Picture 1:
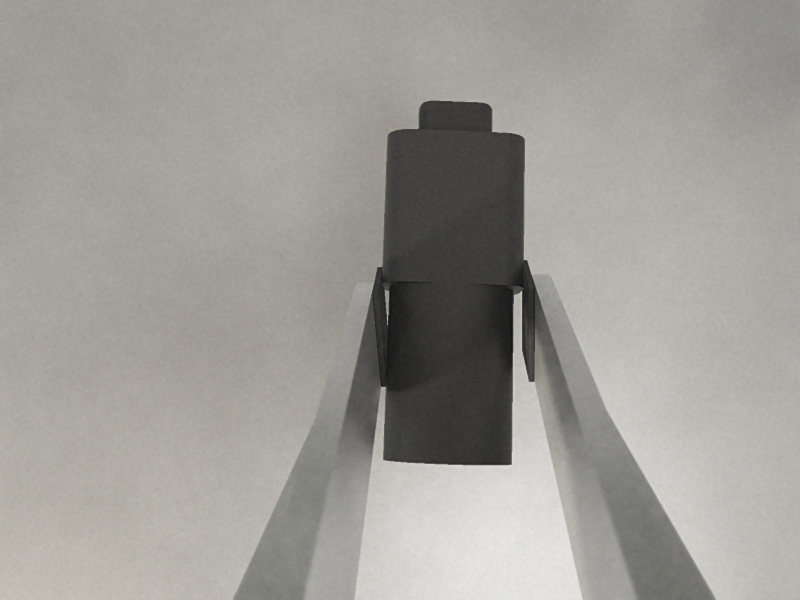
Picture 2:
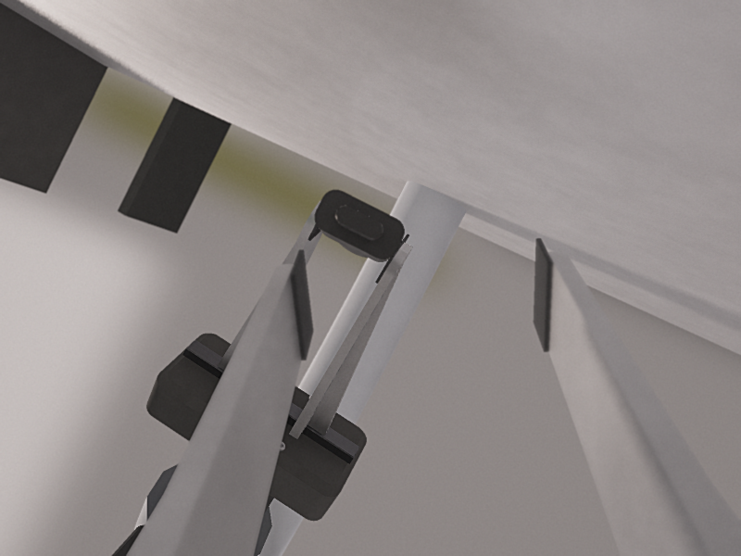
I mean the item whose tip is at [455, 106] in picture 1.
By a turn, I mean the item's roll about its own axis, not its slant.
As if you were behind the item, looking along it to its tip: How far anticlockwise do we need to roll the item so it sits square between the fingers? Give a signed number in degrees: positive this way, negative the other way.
5

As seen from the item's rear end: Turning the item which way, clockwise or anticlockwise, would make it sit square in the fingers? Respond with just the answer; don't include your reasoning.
Anticlockwise

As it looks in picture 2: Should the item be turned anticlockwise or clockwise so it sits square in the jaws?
Clockwise
